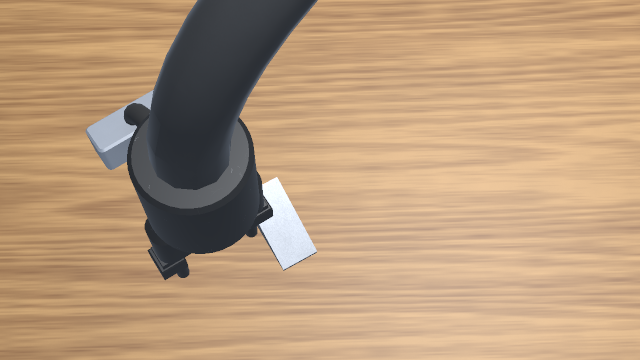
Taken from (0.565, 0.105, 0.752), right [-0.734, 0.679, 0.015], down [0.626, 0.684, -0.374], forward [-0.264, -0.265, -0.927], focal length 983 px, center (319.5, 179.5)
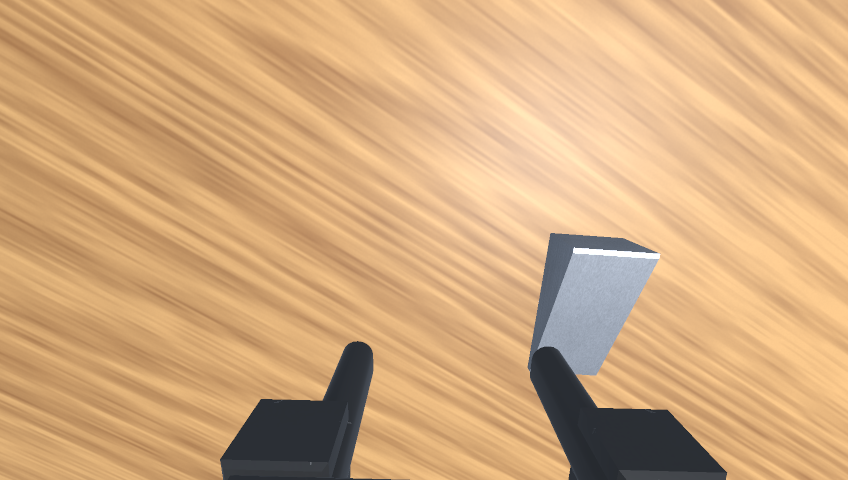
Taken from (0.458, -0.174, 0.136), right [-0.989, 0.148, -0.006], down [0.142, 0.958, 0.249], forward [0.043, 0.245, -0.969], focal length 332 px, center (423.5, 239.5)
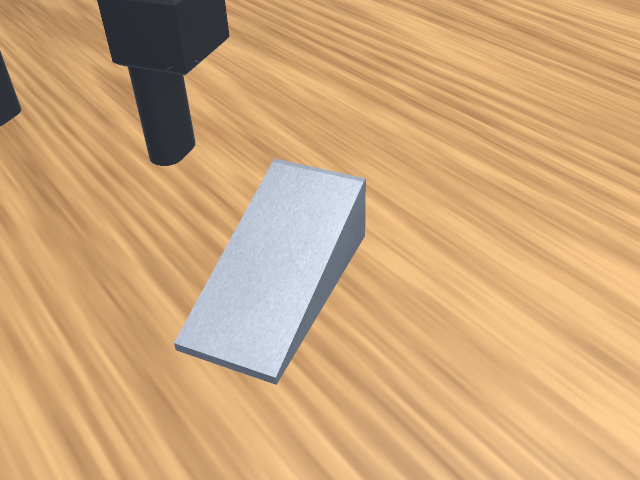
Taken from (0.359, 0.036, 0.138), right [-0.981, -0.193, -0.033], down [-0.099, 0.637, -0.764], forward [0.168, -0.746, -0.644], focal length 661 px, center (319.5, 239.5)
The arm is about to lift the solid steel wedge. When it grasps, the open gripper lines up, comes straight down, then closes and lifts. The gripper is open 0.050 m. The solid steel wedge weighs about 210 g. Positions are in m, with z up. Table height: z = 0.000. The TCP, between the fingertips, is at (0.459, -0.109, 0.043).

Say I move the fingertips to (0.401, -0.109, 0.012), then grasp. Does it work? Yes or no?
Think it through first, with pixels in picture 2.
Open fingertips: (529, 297) and (653, 300)
Their height above the table: 0.012 m
Way in: clear.
The fingers overlap it by 0.006 m from their tips.
Width at the pads: 0.030 m
Once gripped, the pads press on it head-on.
Weight: about 210 g
Center of mass: (584, 296), 0.001 m horizontally from the middle of where it's gripped
The pads can hold that.
Answer: Yes

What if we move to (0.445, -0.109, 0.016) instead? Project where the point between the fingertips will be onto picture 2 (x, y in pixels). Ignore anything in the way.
(482, 317)
